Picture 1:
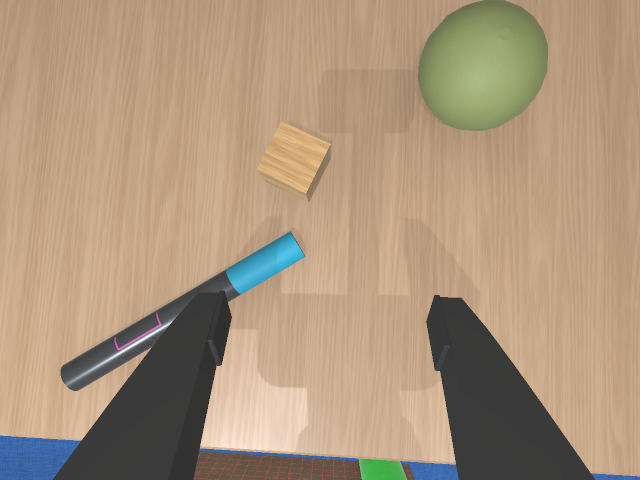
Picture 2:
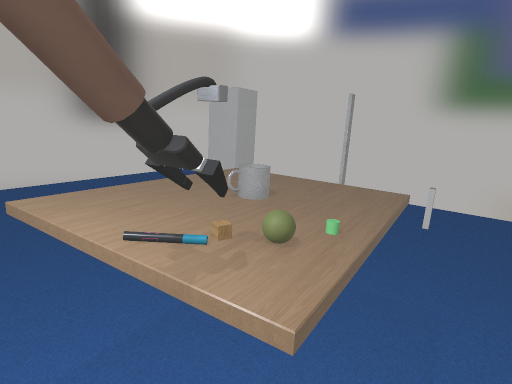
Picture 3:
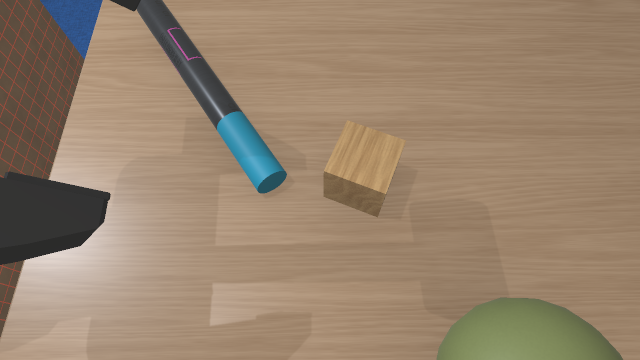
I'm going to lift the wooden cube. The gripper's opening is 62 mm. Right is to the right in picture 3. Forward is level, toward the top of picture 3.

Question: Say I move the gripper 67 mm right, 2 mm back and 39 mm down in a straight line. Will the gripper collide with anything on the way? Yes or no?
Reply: No
